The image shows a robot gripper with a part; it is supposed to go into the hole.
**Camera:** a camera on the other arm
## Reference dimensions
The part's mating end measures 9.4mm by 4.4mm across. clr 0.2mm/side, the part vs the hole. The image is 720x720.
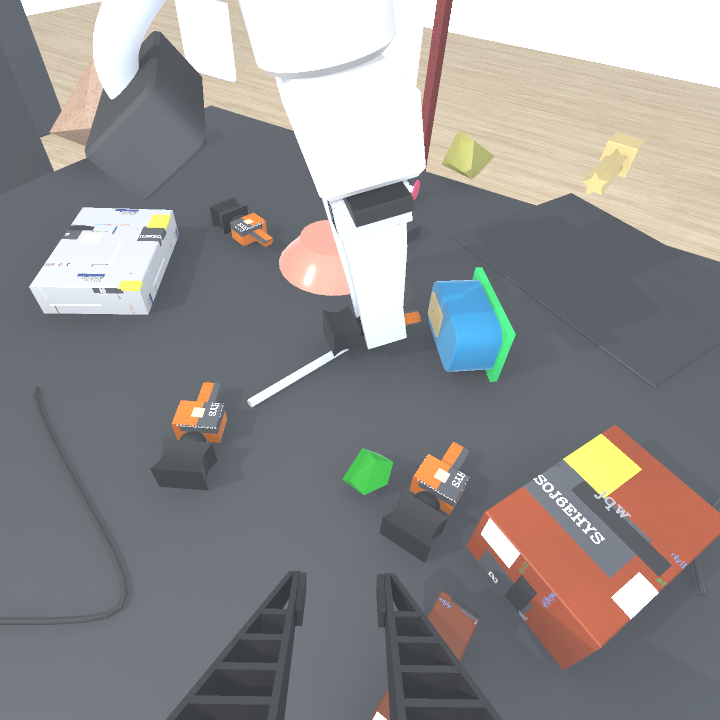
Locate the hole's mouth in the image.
(433, 314)

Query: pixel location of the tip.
(417, 315)

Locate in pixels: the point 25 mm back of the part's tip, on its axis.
(378, 323)

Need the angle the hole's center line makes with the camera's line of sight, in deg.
74

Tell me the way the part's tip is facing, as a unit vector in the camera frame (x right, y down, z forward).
[0.95, -0.20, 0.25]

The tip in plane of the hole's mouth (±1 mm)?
no

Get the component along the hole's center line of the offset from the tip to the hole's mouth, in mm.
9.4

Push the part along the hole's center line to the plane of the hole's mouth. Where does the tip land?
(433, 314)

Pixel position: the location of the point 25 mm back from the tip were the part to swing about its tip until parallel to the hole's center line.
(376, 317)

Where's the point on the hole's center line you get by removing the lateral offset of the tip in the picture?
(418, 315)

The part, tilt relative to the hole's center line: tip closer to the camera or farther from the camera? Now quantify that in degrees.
8° farther

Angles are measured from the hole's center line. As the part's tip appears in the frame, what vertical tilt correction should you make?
Tip tilted down

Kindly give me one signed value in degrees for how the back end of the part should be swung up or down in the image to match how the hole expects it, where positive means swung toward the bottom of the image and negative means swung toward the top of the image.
-8°

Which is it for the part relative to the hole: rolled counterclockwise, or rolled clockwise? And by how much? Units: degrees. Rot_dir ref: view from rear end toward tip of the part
Can't tell exactly from this view: somewhere between 17° clockwise and 14° counterclockwise. A closer look or another angle would help.
